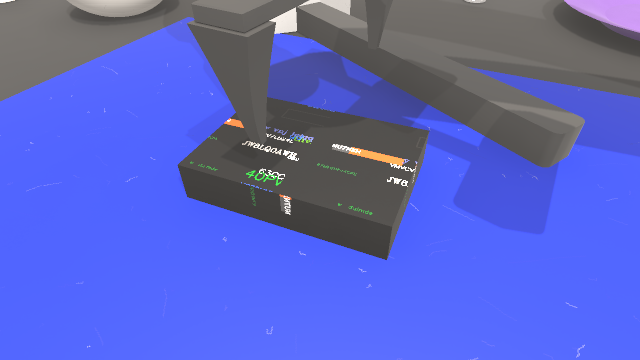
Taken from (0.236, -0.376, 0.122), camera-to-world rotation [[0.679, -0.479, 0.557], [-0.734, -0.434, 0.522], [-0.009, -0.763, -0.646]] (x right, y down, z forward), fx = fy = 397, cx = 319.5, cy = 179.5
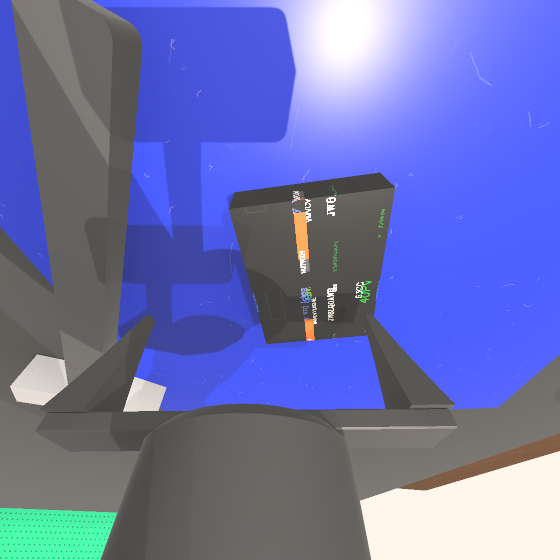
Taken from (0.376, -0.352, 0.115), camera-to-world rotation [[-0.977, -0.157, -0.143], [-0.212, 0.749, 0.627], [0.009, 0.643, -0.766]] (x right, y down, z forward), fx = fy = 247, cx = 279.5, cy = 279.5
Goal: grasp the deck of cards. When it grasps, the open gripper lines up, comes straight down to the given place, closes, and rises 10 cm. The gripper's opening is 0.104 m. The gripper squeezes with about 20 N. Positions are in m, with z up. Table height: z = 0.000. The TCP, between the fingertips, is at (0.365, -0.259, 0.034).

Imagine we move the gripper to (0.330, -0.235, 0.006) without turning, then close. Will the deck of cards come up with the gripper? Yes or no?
Yes

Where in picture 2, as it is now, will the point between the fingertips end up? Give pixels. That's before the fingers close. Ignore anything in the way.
(308, 317)

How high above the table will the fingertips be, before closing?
0.006 m

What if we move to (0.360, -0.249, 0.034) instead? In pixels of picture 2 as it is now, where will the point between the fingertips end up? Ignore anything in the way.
(266, 332)
